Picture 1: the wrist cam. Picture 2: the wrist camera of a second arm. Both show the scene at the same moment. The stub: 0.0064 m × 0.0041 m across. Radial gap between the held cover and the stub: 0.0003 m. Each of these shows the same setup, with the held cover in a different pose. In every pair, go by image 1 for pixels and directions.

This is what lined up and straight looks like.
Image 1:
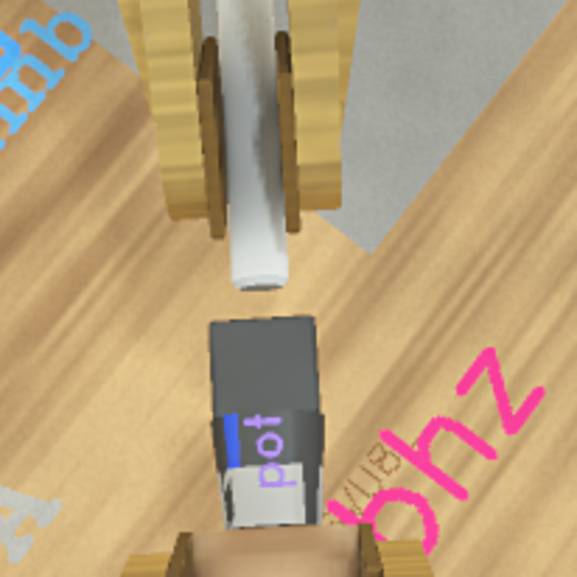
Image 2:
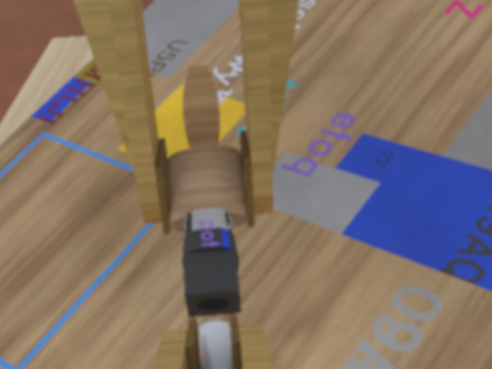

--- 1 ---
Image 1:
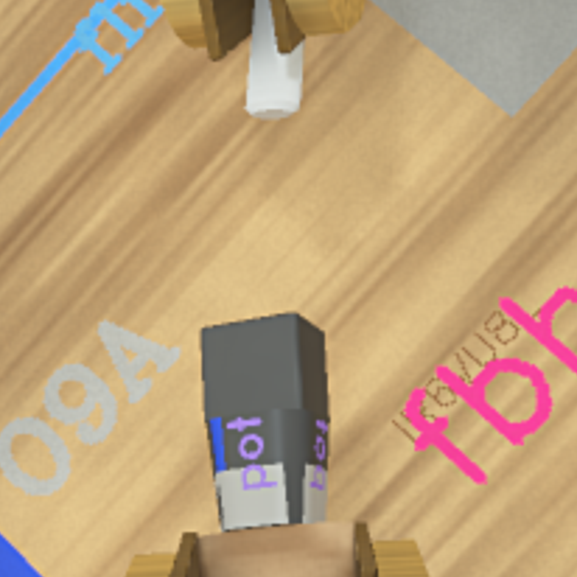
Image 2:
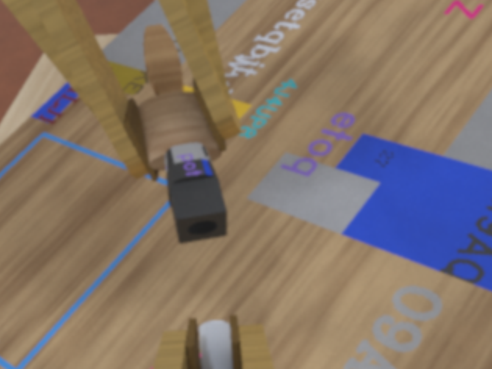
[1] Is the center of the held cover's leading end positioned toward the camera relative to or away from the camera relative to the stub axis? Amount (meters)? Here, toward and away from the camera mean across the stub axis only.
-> Toward, 0.0011 m
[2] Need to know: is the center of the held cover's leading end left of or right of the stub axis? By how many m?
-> Right, 0.0010 m
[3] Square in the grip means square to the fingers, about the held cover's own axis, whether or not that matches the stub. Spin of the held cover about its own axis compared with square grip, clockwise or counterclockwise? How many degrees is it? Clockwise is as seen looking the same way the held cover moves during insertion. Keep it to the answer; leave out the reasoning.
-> Counterclockwise, 20°

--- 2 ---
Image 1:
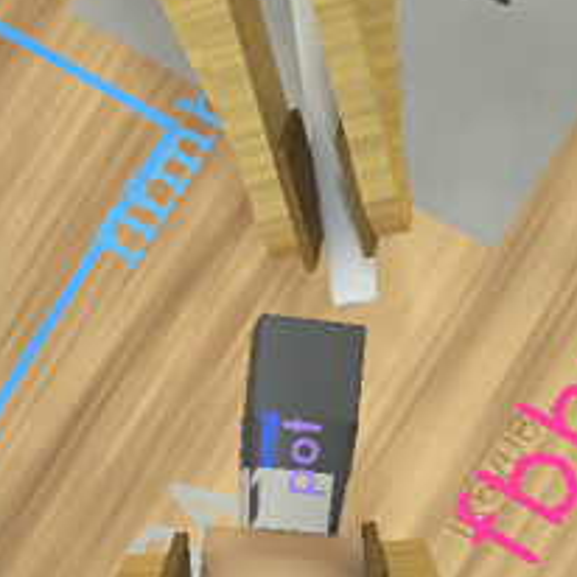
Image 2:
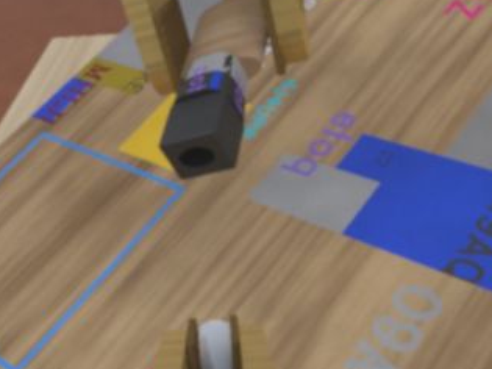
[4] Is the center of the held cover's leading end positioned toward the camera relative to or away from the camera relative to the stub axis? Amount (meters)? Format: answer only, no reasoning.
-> Toward, 0.0343 m
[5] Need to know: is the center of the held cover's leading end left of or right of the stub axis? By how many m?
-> Left, 0.0062 m
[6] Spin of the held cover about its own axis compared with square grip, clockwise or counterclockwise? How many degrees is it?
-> Clockwise, 9°

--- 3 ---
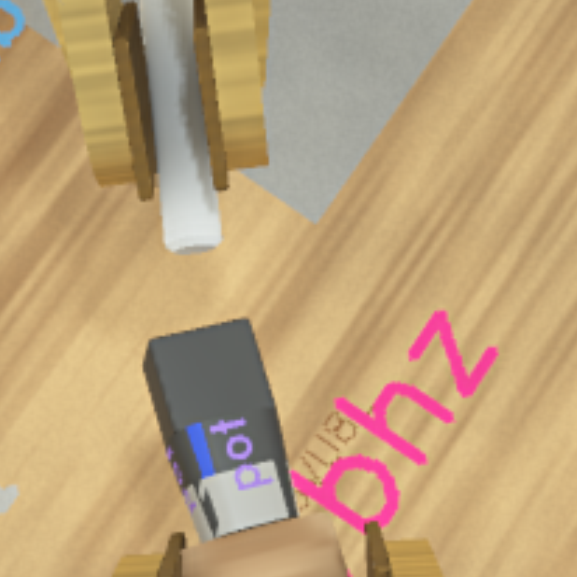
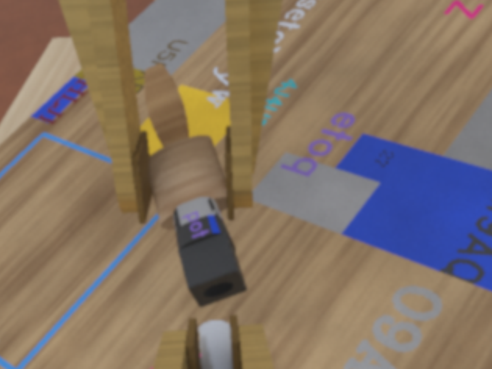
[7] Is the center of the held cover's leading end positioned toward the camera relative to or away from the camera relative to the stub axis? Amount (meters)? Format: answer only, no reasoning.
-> Away, 0.0021 m
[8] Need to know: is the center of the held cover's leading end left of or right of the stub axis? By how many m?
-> Left, 0.0011 m
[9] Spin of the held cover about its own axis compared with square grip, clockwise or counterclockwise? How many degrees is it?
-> Clockwise, 13°
